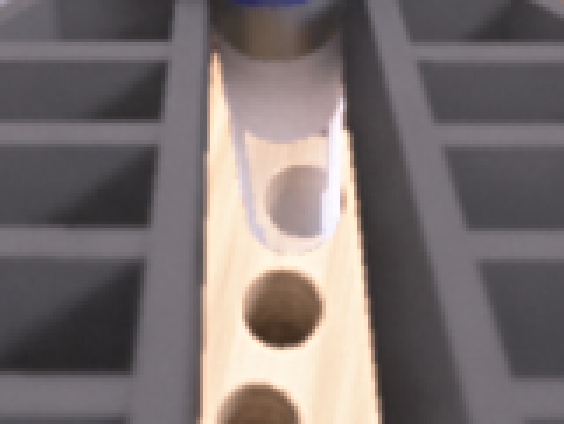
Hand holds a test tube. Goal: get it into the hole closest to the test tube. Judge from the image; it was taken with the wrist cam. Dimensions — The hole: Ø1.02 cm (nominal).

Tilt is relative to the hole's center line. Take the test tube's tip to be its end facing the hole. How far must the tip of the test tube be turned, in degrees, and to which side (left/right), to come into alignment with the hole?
2 degrees, left
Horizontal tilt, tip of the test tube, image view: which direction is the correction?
Left
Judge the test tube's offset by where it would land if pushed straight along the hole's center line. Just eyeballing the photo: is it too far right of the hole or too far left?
It's too far right.
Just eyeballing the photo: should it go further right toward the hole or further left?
It should go further left.
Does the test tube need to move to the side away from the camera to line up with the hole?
Yes
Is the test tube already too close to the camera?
Yes
